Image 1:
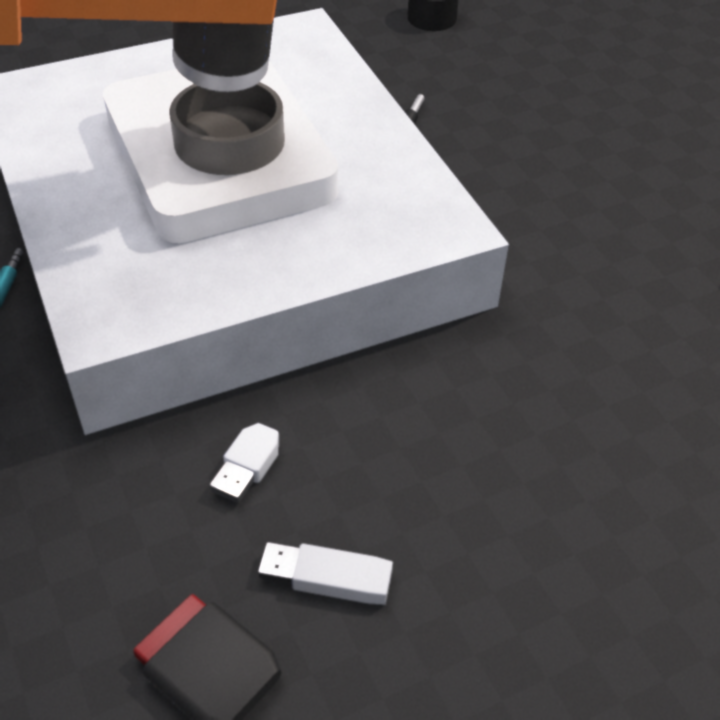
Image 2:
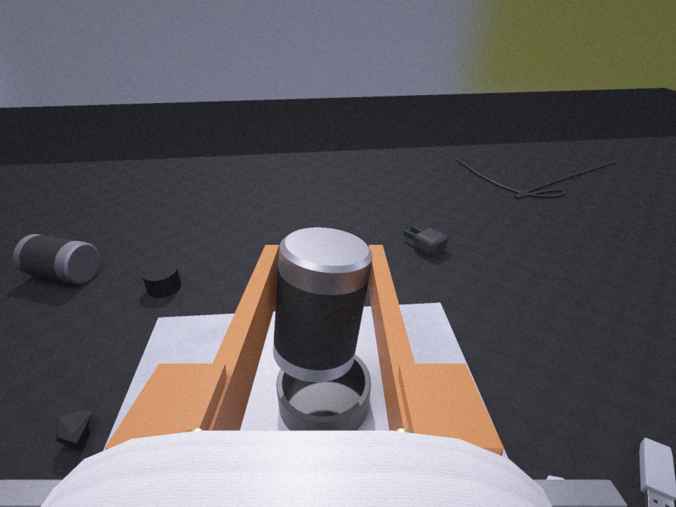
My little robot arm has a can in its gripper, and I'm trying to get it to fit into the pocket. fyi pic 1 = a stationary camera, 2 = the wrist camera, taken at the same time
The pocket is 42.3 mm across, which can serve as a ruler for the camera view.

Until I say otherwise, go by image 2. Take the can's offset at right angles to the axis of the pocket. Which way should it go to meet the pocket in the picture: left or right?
Right
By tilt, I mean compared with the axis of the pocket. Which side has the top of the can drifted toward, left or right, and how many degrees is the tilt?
Right, 7°
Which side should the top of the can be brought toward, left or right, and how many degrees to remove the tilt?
Left, 7°
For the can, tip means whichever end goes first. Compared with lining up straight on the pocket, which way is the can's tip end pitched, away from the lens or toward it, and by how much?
Toward the lens, 6°
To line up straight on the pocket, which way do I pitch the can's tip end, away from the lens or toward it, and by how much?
Away from the lens, 6°
